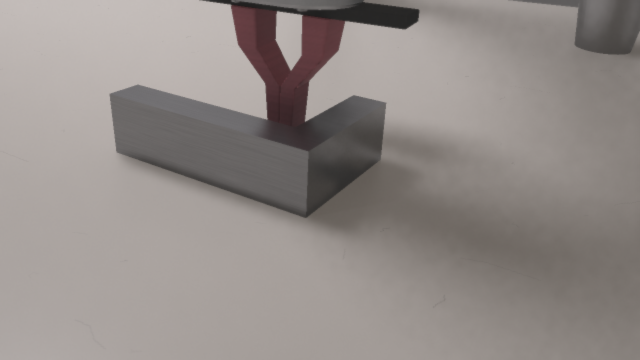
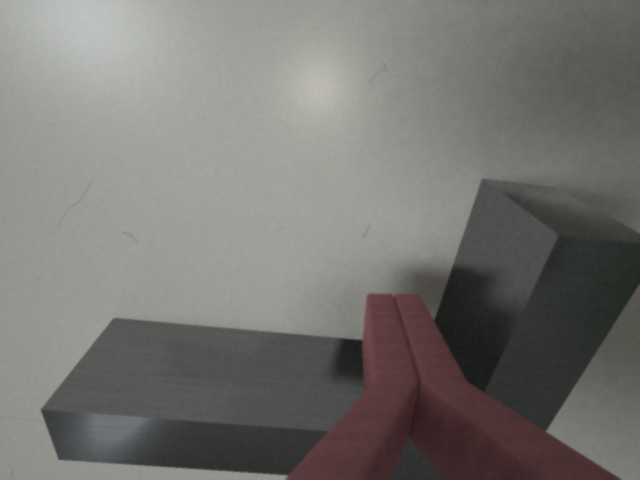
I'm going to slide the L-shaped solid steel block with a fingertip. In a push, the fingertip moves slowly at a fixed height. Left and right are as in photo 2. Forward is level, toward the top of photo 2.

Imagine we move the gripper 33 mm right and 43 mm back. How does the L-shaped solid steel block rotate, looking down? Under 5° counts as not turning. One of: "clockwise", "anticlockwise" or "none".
clockwise
